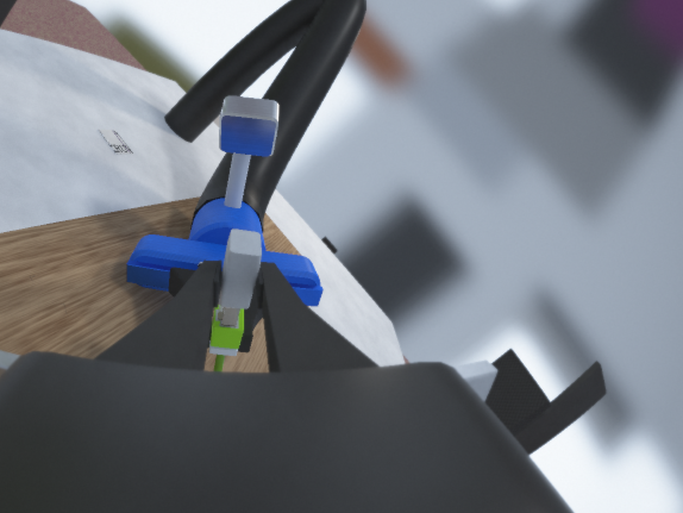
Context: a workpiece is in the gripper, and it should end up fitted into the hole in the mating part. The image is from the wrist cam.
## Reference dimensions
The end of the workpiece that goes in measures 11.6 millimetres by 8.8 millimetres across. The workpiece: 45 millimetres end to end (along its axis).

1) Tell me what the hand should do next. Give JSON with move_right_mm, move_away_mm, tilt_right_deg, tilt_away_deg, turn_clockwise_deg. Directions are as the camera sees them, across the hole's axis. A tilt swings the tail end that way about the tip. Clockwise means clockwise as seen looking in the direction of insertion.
{"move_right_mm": 0.1, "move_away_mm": 1.8, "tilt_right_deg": 0, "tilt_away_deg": 0, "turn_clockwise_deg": 0}
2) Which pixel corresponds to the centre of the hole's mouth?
(229, 316)
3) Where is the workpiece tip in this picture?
(229, 316)
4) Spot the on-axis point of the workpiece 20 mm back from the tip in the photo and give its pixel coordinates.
(235, 286)
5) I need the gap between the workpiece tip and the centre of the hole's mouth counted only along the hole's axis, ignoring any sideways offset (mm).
2.2
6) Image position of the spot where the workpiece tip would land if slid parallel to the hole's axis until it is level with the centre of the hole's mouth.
(228, 319)
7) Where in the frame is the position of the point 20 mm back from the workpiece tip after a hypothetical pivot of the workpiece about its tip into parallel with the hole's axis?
(235, 286)
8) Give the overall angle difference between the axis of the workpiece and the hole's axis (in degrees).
0.0
